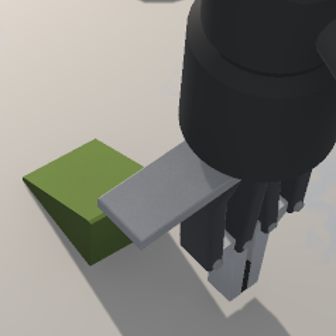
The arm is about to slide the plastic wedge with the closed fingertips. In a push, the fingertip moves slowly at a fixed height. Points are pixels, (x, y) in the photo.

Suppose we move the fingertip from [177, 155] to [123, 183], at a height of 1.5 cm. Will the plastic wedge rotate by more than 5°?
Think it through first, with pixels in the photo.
In the photo, it goes mostly left.
The center of mass is at [102, 199]. Projected to the push's height, it's at [102, 194].
The push's line passes through the center of mass.
Pushing left, through the center of mass, slides it with almost no turn.
Answer: No
